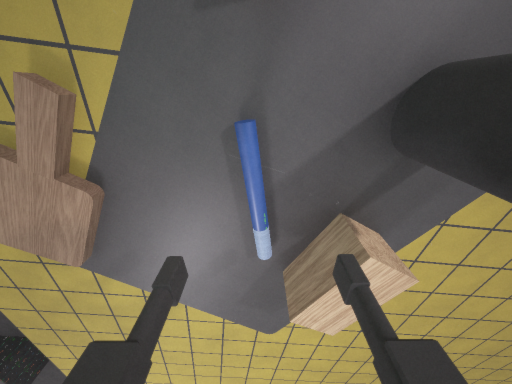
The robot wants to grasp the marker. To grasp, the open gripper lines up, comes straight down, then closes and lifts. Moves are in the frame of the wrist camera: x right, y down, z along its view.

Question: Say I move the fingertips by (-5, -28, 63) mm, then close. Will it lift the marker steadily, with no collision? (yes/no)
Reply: yes
